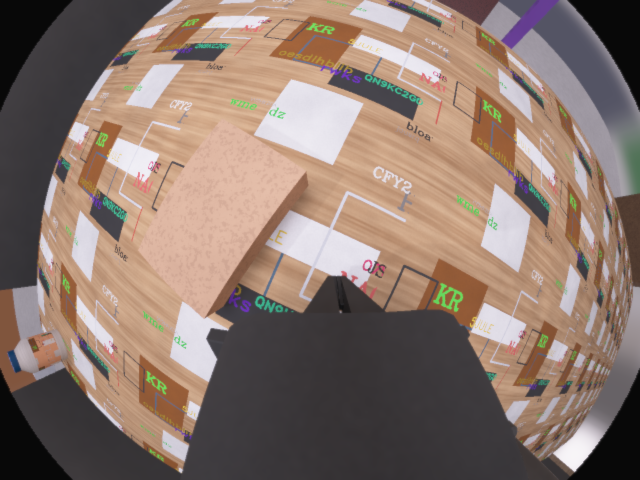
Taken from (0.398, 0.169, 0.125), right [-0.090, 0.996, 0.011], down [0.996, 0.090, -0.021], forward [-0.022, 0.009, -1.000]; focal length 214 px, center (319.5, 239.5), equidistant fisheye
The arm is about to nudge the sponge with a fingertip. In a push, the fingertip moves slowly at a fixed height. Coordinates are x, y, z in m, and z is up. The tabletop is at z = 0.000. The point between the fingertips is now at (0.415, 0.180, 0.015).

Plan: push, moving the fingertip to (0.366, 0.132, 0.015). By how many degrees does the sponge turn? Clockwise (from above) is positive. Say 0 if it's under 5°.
-25

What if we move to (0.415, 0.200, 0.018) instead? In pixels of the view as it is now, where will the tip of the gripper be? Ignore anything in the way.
(374, 281)
